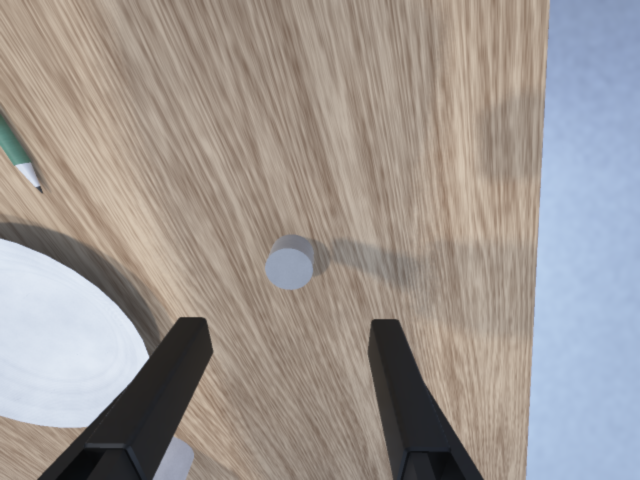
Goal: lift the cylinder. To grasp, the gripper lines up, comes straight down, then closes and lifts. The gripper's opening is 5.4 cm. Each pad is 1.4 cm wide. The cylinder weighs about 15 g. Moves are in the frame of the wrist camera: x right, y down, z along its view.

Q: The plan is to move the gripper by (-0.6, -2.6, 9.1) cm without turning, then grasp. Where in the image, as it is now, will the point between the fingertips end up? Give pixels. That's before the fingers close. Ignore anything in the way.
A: (297, 250)

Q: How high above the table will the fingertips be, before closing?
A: 0.5 cm

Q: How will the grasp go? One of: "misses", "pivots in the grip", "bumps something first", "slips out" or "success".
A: success

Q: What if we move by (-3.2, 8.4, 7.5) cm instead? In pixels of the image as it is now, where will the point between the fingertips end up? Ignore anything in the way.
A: (252, 424)

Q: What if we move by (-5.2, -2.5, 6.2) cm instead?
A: (213, 253)

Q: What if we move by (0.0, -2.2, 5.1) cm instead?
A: (300, 260)

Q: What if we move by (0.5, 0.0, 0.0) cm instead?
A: (305, 336)
